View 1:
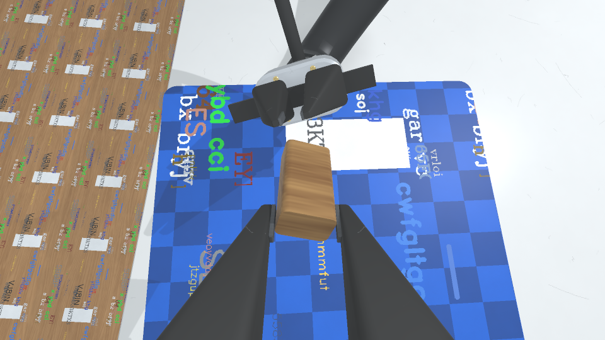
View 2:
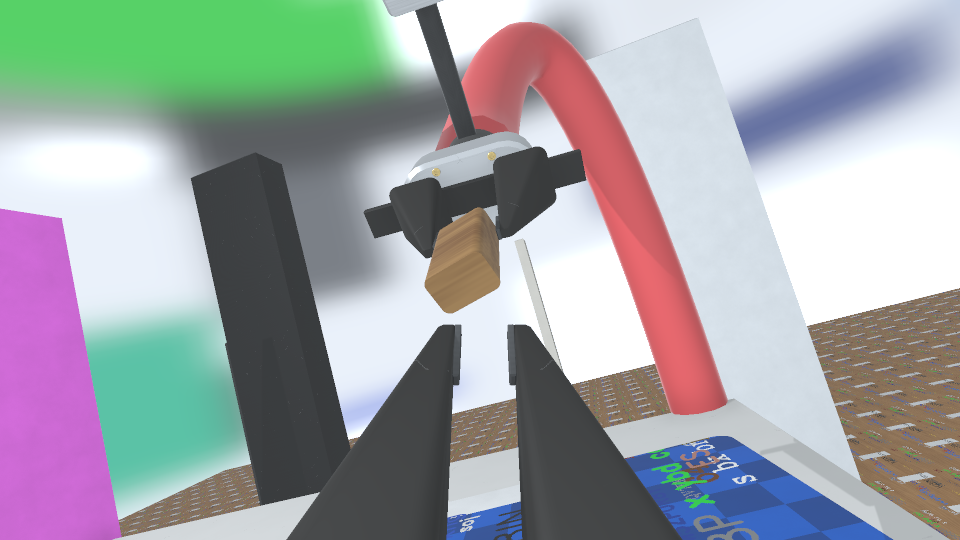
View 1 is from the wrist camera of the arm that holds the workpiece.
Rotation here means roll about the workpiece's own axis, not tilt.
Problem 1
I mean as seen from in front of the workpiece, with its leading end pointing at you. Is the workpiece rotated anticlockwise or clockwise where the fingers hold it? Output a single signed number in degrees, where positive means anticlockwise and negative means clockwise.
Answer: +17
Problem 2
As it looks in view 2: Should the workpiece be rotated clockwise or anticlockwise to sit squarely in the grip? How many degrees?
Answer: 17 deg clockwise
